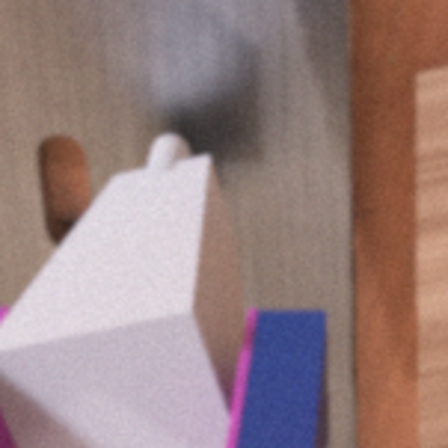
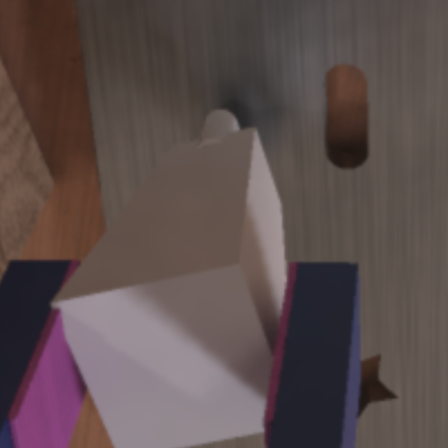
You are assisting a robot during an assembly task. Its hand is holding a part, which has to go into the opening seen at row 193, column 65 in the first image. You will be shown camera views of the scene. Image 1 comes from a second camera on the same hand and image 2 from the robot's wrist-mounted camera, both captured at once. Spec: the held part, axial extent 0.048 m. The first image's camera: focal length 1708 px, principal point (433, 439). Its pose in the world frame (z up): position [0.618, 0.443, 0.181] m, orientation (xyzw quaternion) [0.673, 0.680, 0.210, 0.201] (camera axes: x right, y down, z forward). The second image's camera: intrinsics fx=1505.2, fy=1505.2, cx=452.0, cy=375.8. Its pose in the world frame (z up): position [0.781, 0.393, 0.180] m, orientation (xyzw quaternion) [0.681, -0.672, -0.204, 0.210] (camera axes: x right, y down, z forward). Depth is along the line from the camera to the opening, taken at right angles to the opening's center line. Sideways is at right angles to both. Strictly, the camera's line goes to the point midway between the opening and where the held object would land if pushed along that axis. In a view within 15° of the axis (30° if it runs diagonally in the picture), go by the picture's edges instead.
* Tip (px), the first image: (184, 185)
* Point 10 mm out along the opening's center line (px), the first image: (50, 234)
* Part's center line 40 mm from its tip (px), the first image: (133, 378)
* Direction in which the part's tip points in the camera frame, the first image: [-0.01, -0.56, 0.83]
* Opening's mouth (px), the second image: (346, 117)
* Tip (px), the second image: (233, 153)
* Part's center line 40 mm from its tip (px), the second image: (188, 323)
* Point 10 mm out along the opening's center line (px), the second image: (341, 152)
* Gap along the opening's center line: 4.0 mm
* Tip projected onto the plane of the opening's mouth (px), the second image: (236, 139)
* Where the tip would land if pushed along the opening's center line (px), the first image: (188, 169)
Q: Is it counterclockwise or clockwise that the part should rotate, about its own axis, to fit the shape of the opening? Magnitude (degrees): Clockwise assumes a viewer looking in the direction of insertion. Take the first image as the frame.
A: Clockwise, 14°
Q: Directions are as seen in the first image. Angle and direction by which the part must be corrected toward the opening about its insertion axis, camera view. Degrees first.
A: 14° clockwise
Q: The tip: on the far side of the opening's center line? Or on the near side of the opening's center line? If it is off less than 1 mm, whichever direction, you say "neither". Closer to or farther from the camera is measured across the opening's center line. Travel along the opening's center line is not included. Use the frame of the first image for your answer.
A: Near side
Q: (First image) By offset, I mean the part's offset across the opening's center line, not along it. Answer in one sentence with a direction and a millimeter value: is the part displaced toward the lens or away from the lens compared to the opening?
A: It is displaced 7.8 mm toward the lens.
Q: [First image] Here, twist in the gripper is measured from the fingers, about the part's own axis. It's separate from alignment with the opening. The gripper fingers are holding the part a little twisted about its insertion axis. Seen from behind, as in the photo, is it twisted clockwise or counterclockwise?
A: Counterclockwise
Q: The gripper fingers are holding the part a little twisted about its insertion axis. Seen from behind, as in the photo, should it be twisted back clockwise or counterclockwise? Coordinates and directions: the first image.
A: Clockwise
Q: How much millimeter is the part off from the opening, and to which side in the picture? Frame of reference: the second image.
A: 12.8 mm to the left
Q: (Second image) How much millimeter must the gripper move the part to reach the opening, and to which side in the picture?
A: 12.8 mm to the right
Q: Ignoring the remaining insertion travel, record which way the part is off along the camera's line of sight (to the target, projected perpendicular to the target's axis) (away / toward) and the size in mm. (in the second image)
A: Away, 6.1 mm
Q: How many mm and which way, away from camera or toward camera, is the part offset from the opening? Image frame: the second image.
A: 6.1 mm away from the camera.
